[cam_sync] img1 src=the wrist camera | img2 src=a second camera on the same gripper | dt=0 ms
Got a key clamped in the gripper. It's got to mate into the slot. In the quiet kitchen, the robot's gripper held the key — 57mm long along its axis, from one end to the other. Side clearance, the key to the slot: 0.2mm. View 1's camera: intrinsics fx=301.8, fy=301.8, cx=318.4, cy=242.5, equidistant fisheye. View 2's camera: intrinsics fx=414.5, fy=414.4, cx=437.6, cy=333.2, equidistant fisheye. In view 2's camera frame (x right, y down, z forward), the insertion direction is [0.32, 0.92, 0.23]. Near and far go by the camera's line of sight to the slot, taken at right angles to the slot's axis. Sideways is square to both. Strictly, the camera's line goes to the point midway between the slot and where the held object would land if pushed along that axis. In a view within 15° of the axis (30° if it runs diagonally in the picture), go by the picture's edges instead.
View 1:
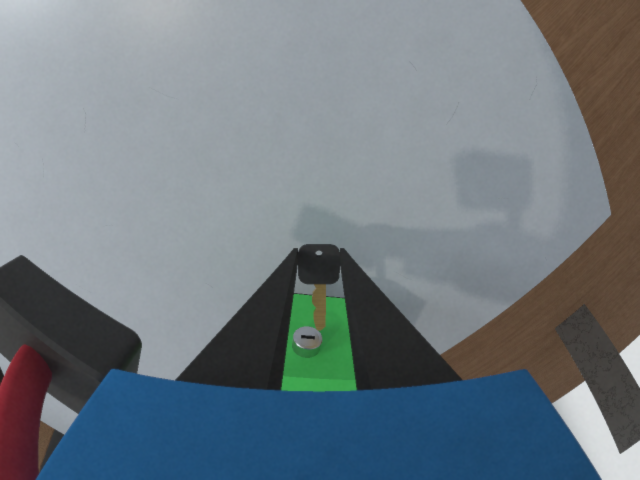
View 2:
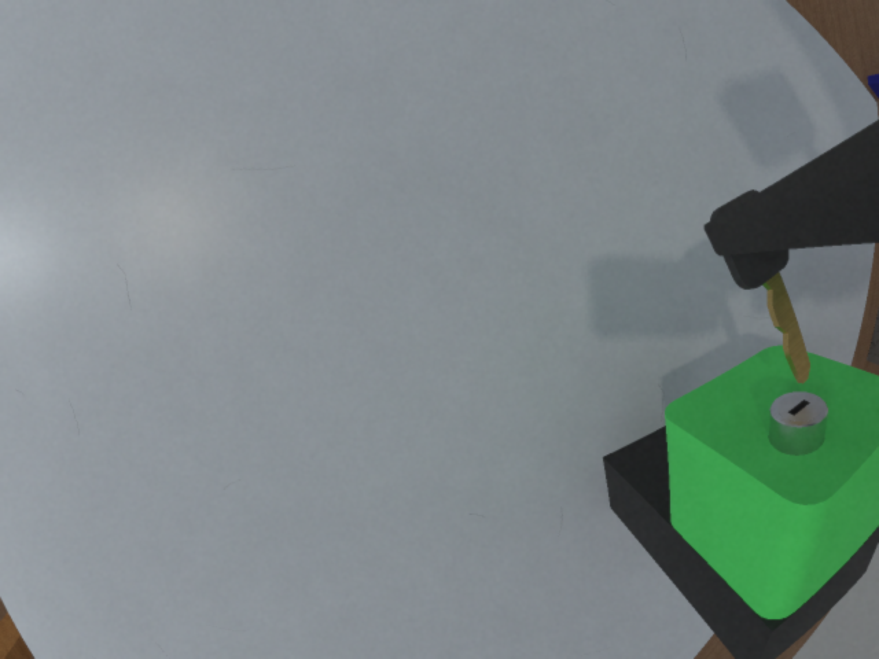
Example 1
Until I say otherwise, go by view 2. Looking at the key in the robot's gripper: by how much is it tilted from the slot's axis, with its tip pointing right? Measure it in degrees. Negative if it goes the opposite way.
16.9
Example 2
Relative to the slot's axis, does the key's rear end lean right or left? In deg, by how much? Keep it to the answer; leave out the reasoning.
left, 16.9°
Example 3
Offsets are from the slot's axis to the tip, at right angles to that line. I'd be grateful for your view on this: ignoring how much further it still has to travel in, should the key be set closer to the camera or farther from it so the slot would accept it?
closer
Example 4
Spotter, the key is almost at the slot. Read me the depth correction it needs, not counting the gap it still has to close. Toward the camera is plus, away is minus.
+7 mm
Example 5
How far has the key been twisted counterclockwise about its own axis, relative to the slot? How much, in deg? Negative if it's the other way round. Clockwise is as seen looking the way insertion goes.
-2.6
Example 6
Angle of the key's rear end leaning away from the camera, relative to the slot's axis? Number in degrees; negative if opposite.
1.8
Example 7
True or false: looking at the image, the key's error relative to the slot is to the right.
True
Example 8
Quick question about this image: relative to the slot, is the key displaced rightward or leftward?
It's displaced rightward.
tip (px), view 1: [318, 329]
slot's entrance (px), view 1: [308, 337]
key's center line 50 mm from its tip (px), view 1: [318, 256]
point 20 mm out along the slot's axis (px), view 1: [312, 316]
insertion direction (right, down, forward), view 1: [-0.15, 0.82, 0.55]
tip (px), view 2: [802, 380]
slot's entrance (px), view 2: [799, 407]
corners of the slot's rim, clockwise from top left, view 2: [787, 412], [803, 399], [810, 402], [794, 415]
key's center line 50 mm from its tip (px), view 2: [744, 222]
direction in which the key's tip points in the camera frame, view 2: [0.47, 0.88, -0.02]
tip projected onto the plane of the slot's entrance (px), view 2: [802, 394]
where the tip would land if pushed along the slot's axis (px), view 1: [317, 333]
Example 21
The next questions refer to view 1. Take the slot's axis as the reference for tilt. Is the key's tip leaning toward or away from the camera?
It's leaning toward the camera.
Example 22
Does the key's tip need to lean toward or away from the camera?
It needs to lean away from the camera.
